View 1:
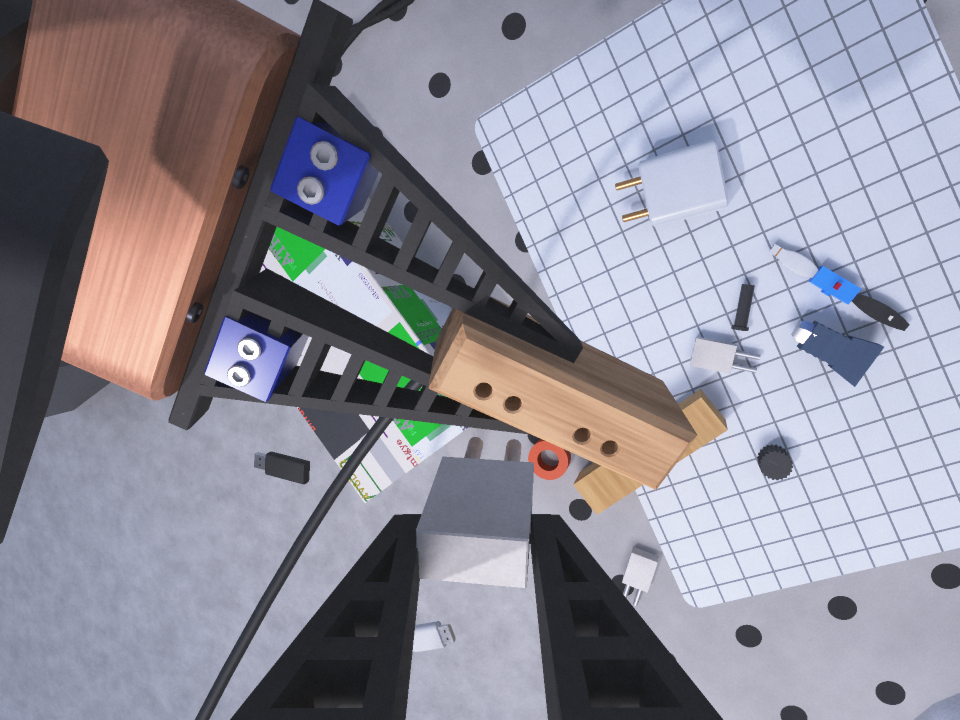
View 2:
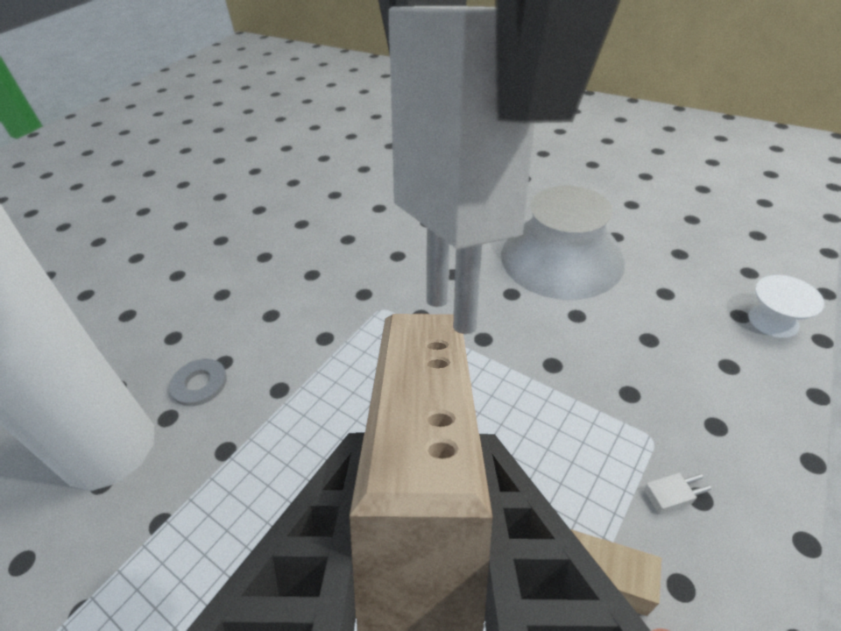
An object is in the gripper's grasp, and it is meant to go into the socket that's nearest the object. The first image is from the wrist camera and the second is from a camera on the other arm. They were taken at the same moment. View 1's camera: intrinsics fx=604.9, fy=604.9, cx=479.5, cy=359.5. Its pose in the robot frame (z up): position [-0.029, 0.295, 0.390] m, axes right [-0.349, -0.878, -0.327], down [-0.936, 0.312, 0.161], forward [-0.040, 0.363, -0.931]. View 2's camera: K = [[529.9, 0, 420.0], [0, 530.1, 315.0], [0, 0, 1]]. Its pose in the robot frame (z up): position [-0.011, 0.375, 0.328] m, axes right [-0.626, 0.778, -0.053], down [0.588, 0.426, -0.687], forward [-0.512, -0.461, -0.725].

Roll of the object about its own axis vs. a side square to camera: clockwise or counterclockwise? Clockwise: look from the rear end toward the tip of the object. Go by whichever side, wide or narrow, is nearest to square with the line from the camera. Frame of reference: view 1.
counterclockwise

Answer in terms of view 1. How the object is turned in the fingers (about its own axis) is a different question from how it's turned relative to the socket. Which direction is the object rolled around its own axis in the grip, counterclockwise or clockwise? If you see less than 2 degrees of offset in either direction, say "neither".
neither

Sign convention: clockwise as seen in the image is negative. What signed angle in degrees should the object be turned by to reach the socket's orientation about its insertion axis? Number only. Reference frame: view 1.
-26.9

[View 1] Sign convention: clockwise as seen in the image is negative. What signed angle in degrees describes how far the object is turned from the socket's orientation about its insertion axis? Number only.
26.9

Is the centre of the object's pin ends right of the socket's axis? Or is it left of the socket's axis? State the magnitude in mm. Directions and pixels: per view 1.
1 mm left

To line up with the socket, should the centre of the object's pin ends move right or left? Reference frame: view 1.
right

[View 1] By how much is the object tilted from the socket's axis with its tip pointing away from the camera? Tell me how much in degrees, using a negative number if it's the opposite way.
+4.4

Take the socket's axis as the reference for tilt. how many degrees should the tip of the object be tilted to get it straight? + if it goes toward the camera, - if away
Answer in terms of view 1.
+4.4°

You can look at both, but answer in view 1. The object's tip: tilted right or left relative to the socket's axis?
right

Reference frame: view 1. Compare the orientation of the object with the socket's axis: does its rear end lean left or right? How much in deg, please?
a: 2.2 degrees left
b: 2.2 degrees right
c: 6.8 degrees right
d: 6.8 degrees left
d

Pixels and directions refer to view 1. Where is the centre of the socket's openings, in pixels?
(498, 397)

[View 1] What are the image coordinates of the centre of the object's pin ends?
(494, 444)

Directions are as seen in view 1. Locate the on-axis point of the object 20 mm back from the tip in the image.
(484, 497)

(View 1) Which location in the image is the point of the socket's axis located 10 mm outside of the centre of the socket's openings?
(500, 418)

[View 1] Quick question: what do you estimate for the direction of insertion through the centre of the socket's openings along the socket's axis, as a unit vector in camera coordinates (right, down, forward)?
[0.00, -0.41, 0.91]

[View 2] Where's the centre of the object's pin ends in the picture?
(450, 314)

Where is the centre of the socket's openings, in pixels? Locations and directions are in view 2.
(440, 432)

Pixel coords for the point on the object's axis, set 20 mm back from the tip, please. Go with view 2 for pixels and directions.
(455, 172)

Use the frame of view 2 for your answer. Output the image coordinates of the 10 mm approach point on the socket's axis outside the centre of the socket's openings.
(442, 376)

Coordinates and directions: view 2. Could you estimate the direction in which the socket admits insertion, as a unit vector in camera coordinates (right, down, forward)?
[-0.01, 0.92, 0.39]

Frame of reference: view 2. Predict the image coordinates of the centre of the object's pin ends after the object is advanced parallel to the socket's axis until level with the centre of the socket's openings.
(446, 436)

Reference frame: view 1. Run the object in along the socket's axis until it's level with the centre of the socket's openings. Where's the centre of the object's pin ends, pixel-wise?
(492, 398)
